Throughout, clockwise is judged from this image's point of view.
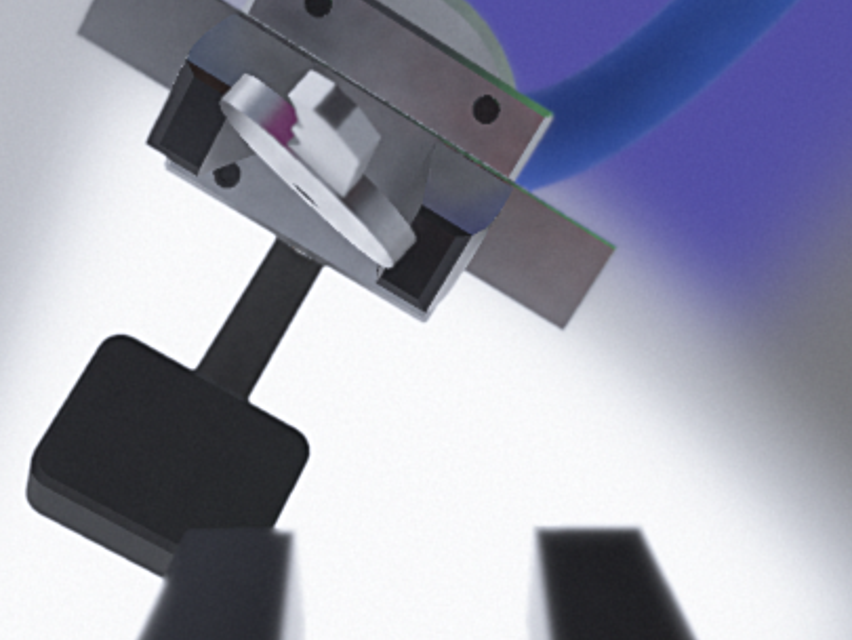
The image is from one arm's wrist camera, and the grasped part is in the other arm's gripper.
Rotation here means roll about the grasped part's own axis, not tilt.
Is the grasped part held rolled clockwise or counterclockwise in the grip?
Clockwise
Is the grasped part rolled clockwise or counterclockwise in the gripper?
Clockwise
